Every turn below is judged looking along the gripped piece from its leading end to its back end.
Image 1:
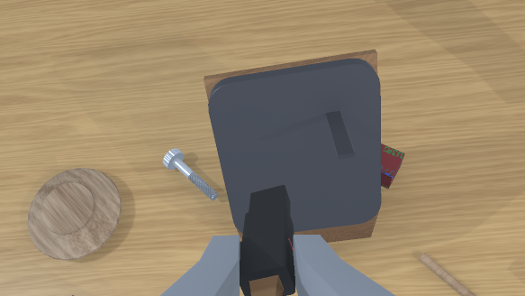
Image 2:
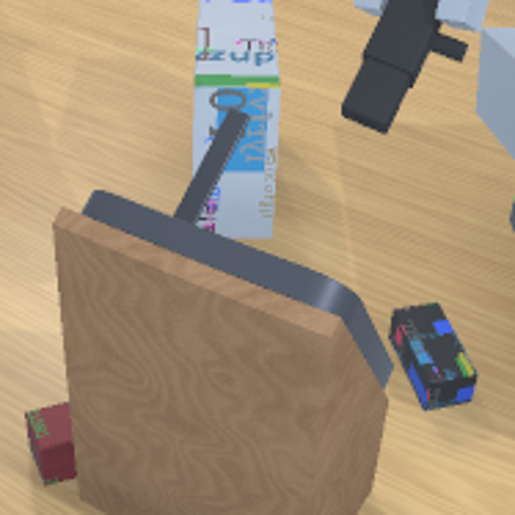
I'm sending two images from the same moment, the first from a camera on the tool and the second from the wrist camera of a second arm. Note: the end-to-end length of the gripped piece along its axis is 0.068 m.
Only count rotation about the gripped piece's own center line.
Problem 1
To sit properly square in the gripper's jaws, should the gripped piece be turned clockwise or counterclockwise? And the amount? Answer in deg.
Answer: 18 deg counterclockwise
